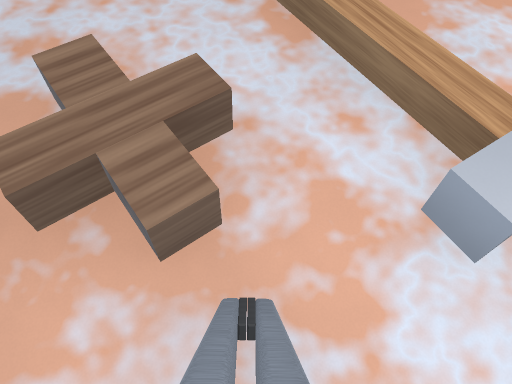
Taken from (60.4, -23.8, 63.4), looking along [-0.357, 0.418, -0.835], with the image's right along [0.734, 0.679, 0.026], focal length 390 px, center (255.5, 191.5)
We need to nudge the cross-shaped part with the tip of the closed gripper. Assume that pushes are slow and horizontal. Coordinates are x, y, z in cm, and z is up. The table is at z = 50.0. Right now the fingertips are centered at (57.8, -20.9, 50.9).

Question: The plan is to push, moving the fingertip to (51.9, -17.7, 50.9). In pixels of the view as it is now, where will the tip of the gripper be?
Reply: (198, 150)

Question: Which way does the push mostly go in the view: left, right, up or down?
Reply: up

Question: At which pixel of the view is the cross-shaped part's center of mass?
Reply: (122, 136)

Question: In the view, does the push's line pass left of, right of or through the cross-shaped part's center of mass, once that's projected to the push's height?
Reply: Right of it

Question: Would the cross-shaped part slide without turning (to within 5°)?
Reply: No

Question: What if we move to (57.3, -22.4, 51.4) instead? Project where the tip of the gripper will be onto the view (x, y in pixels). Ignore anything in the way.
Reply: (203, 324)
